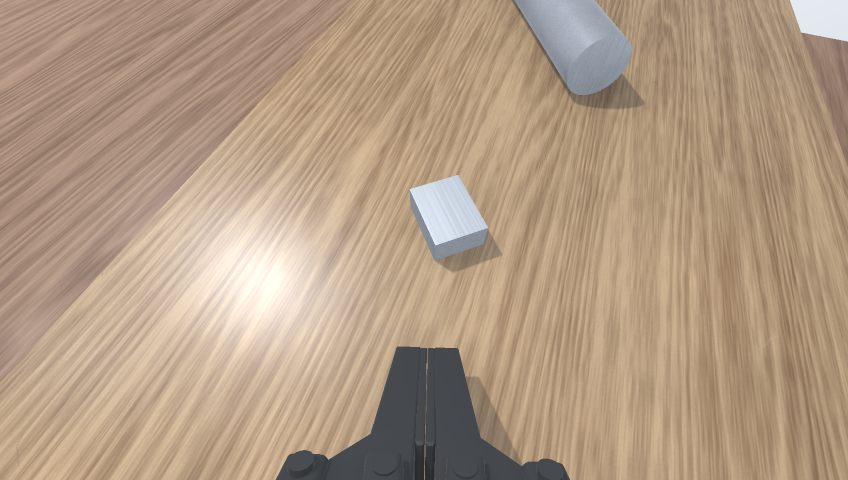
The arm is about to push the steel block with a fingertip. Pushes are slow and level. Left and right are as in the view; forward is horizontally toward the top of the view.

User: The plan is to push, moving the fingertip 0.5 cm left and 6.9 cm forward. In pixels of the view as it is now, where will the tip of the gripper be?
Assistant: (414, 196)

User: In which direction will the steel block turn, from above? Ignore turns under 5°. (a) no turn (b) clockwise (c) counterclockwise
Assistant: b

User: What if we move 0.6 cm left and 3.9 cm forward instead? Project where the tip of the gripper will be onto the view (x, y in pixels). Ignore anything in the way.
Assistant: (411, 259)

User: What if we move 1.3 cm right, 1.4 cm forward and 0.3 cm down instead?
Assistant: (465, 329)
